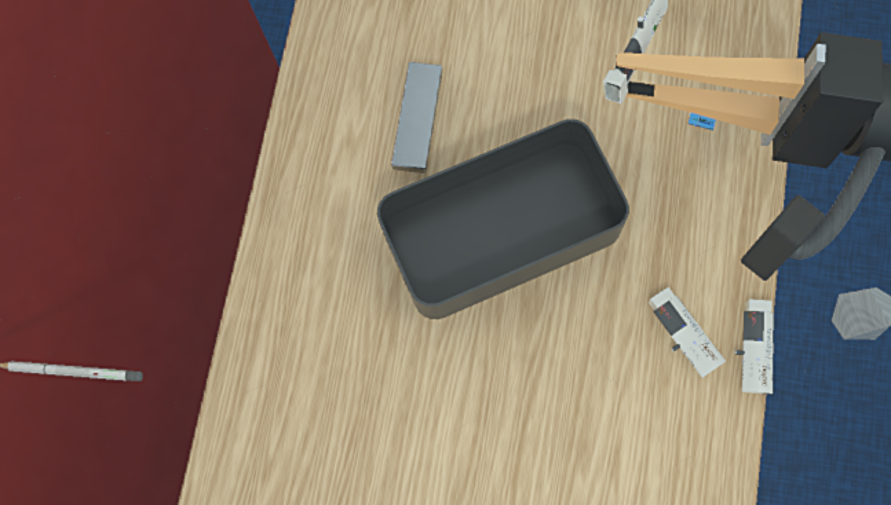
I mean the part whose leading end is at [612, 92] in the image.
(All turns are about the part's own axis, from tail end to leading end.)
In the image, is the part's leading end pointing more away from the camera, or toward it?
Toward
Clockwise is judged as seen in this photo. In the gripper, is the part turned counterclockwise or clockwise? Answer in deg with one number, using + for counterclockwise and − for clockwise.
14.0
